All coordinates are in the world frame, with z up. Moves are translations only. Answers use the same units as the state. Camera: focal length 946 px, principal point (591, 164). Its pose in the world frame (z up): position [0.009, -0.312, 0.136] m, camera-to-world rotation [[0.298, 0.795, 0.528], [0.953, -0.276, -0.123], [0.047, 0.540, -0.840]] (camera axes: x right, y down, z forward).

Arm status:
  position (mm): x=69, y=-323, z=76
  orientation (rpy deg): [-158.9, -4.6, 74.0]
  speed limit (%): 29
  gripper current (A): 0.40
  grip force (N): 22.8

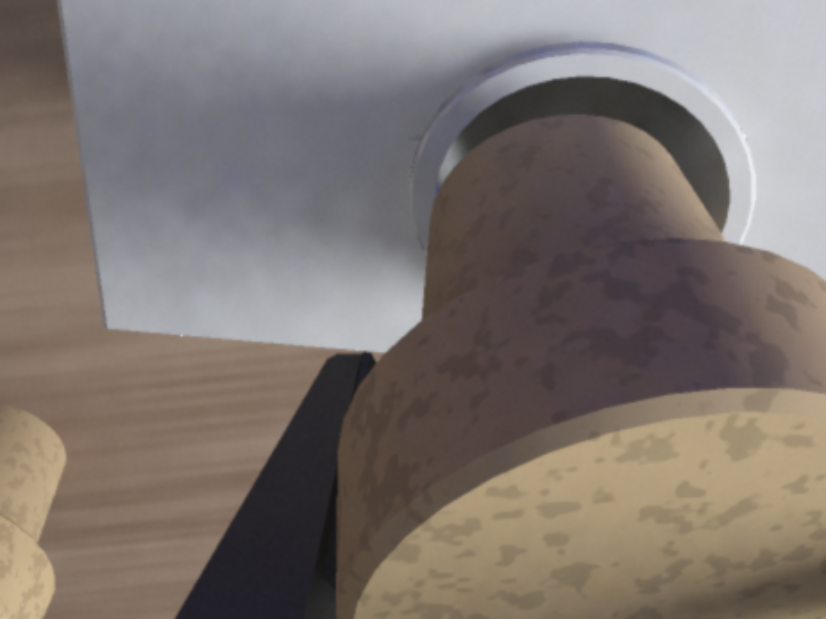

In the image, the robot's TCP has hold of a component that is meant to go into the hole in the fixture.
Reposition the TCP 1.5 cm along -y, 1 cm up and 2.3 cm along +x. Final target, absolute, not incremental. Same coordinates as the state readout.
x=92, y=-338, z=86
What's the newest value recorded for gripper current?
0.40 A
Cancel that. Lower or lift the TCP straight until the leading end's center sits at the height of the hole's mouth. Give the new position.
x=69, y=-323, z=72
